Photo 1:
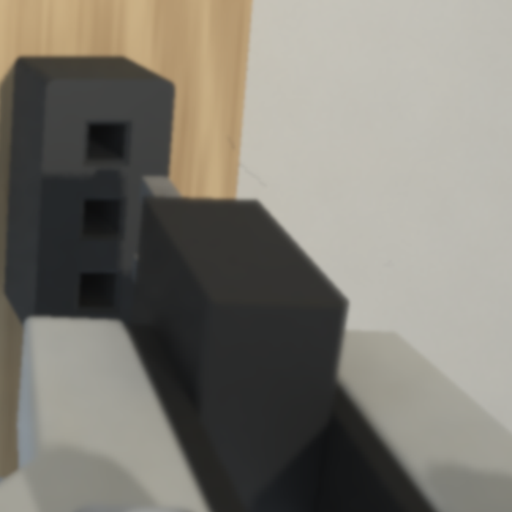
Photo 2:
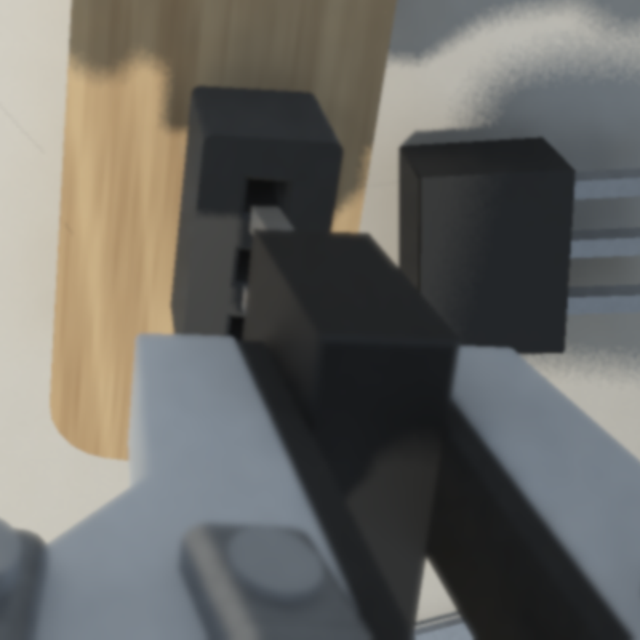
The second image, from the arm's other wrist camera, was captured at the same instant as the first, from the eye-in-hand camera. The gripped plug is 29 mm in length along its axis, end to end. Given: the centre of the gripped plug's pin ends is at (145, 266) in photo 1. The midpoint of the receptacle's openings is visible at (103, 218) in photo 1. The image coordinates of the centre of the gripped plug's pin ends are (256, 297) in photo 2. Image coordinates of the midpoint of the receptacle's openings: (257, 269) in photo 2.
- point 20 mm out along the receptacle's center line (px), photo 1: (181, 299)
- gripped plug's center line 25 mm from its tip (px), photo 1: (236, 429)
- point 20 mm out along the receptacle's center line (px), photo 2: (292, 395)
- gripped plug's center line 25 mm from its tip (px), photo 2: (347, 467)
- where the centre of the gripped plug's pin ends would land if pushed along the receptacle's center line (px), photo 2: (244, 252)
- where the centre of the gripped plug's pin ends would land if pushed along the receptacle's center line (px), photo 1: (116, 235)
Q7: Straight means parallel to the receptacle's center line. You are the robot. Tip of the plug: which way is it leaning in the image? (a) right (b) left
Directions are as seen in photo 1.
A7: a
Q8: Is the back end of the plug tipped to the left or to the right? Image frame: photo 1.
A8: left
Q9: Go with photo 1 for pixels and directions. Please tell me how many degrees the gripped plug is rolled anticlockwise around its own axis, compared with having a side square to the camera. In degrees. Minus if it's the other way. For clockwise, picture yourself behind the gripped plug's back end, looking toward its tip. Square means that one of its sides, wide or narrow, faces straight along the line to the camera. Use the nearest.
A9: -31.0
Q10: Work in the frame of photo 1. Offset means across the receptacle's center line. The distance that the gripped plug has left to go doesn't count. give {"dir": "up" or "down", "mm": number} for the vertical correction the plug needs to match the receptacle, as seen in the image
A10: {"dir": "up", "mm": 2}
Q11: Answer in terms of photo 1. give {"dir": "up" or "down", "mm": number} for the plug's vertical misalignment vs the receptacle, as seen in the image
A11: {"dir": "down", "mm": 2}
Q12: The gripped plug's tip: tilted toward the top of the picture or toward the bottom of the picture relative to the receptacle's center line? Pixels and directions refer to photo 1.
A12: up
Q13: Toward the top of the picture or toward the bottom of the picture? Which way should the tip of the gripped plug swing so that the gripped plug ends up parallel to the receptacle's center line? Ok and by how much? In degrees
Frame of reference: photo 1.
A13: down, 5.1°
